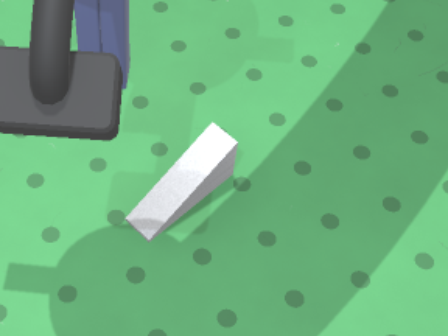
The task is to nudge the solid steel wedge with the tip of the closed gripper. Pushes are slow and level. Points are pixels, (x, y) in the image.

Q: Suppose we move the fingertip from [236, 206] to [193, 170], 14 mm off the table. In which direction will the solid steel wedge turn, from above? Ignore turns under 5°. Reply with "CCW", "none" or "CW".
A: CCW
